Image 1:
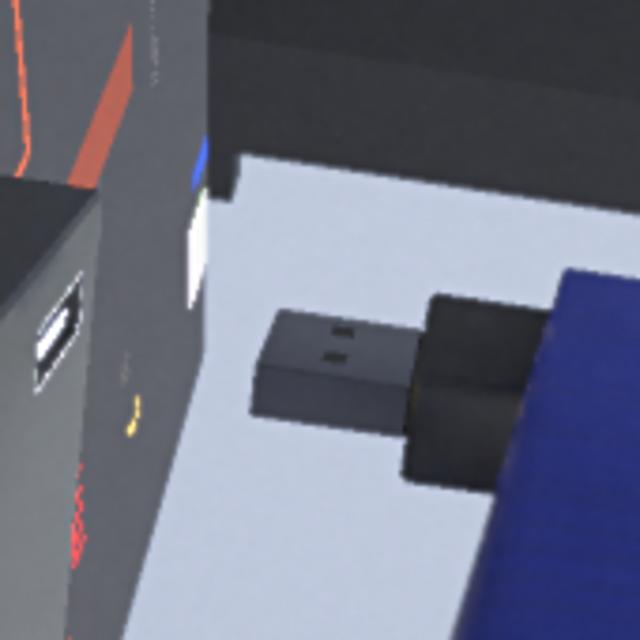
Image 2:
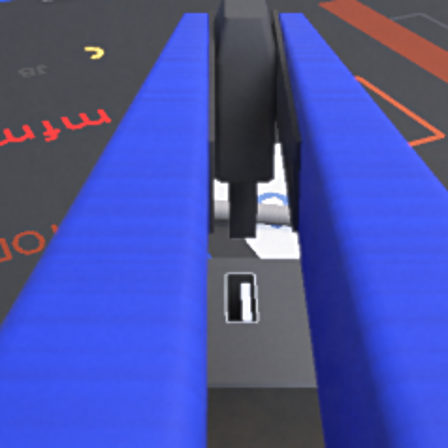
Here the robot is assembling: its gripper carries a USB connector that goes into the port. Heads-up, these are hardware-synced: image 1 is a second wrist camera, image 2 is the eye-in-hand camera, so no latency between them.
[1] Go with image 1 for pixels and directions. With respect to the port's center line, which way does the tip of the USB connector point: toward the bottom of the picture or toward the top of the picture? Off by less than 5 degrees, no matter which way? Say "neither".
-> neither
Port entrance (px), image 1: (59, 329)
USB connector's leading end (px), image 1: (263, 360)
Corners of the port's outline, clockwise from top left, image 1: (82, 273), (77, 329), (35, 391), (40, 330)
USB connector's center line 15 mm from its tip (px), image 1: (452, 388)
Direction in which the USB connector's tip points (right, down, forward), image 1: [-0.99, -0.15, -0.05]
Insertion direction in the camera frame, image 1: [-0.99, -0.15, -0.05]
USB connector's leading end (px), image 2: (242, 218)
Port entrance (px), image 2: (241, 297)
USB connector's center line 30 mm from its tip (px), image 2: (243, 54)
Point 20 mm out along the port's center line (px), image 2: (242, 197)
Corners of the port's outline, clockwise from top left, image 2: (226, 274), (253, 274), (257, 322), (227, 322)
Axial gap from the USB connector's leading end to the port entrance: 16 mm
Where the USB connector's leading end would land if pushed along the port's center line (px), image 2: (241, 297)
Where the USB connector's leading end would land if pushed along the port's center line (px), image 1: (59, 330)
